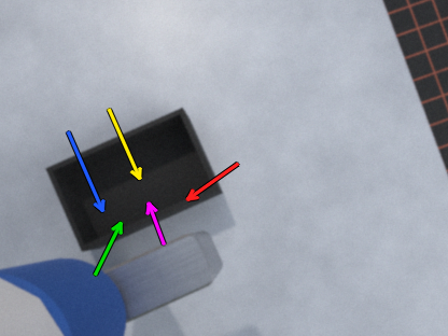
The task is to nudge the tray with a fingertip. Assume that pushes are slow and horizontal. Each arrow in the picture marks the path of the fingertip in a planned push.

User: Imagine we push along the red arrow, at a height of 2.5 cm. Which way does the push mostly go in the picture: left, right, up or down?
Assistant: left

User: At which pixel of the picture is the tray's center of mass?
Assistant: [140, 181]

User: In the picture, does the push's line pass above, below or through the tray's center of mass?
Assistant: Below it

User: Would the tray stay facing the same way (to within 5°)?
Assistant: No
